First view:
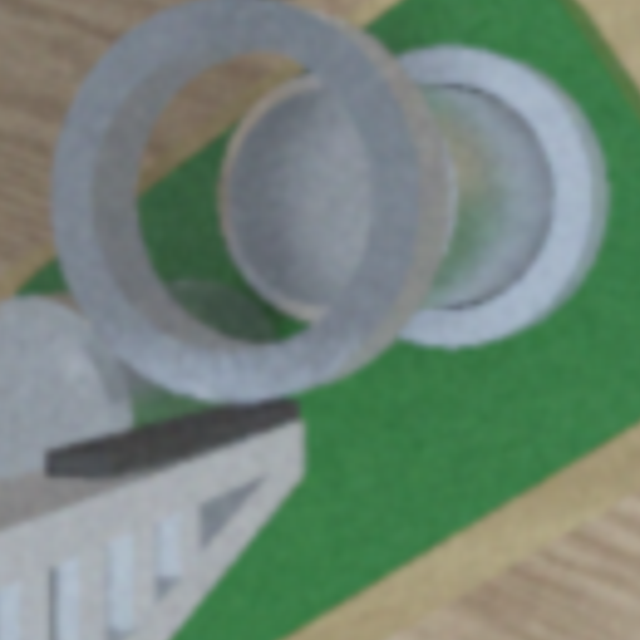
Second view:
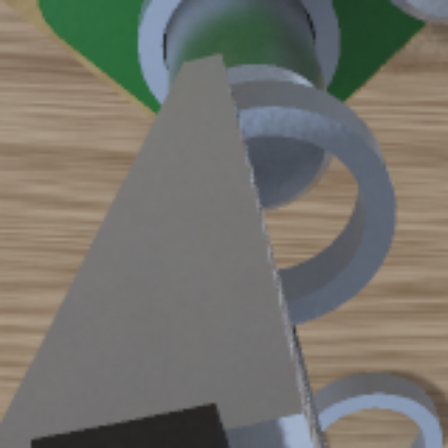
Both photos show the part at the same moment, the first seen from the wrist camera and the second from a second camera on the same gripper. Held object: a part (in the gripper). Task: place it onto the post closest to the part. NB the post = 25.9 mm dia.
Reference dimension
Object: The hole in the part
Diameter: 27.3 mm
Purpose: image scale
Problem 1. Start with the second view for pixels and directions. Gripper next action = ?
It's lined up and straight, so push it straight on.
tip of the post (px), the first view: (327, 197)
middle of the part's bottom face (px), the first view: (266, 198)
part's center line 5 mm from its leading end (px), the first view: (243, 198)
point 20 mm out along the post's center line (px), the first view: (245, 197)
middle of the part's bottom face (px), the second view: (262, 192)
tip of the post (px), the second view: (253, 146)
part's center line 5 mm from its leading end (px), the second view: (265, 210)
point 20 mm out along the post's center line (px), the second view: (262, 213)
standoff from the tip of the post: 14.4 mm
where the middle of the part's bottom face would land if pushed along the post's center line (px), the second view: (255, 145)
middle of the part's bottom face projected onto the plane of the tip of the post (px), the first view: (324, 198)
